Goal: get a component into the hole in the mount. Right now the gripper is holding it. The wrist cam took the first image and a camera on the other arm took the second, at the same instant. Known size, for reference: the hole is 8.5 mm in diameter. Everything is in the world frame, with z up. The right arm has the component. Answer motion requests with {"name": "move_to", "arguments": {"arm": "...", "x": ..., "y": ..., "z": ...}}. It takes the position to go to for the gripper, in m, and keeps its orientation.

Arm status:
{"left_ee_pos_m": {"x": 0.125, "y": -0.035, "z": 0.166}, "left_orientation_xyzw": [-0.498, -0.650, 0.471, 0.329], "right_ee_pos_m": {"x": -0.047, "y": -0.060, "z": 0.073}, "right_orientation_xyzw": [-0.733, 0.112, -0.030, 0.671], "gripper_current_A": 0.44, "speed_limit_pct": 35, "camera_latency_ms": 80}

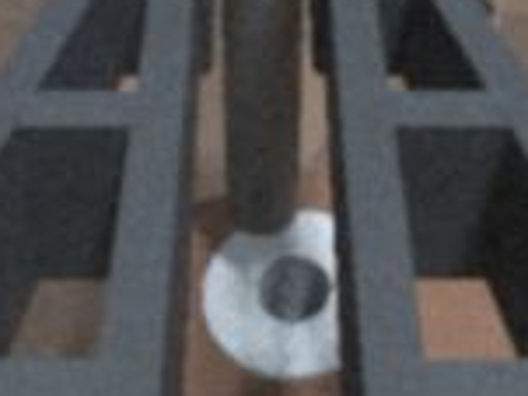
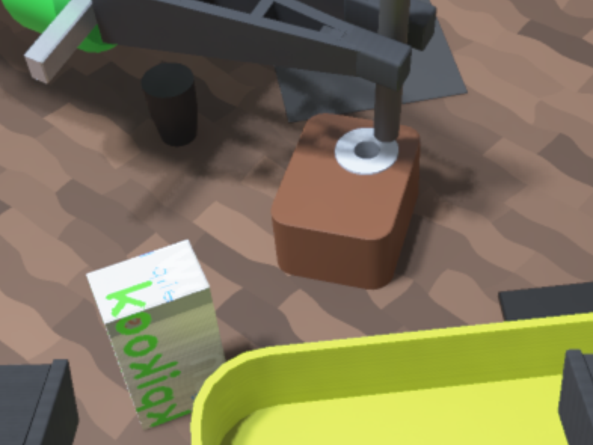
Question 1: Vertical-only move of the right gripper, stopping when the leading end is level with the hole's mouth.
{"name": "move_to", "arguments": {"arm": "right", "x": -0.047, "y": -0.060, "z": 0.066}}
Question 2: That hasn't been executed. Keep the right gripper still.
{"name": "move_to", "arguments": {"arm": "right", "x": -0.047, "y": -0.060, "z": 0.073}}
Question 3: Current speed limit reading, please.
35%
